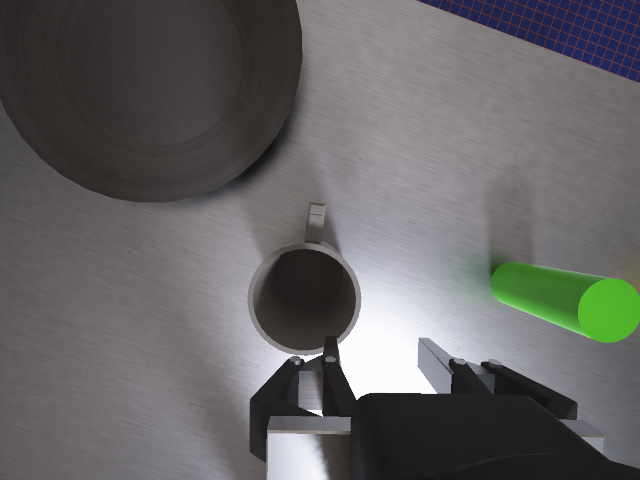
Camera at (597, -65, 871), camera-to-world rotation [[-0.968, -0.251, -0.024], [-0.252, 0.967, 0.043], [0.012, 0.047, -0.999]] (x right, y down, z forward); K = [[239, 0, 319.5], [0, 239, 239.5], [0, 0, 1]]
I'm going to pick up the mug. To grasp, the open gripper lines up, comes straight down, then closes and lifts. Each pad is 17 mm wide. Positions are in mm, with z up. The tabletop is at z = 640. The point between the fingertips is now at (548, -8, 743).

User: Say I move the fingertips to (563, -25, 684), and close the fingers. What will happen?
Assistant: It's held firmly, and lifts cleanly.

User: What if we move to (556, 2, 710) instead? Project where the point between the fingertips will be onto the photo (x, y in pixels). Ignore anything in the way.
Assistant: (350, 338)

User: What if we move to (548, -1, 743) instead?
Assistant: (373, 364)

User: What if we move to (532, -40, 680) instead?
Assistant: (387, 278)

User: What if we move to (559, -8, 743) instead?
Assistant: (357, 346)

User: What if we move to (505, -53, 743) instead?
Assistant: (475, 292)

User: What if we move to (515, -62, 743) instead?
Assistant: (462, 272)

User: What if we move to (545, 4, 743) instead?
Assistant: (376, 373)

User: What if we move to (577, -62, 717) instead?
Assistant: (345, 241)
